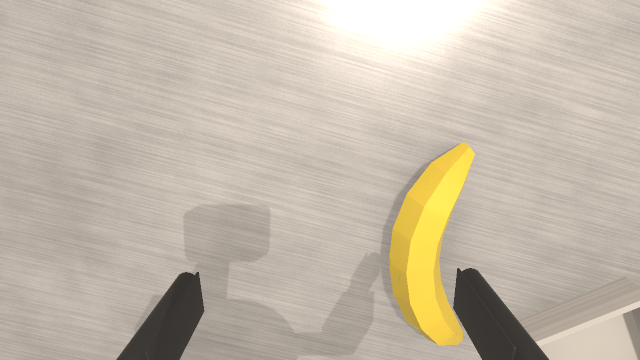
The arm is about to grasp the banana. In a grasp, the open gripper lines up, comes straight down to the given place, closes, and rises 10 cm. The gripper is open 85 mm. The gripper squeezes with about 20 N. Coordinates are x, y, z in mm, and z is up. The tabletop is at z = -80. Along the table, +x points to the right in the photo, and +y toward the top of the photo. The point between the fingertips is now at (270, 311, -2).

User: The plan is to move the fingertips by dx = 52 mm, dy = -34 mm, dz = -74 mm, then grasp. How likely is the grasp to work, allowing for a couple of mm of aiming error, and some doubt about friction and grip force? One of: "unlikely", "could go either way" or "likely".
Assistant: likely

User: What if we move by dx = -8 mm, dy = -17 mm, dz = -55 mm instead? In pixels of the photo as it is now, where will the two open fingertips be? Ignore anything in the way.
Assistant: (226, 255) and (393, 252)
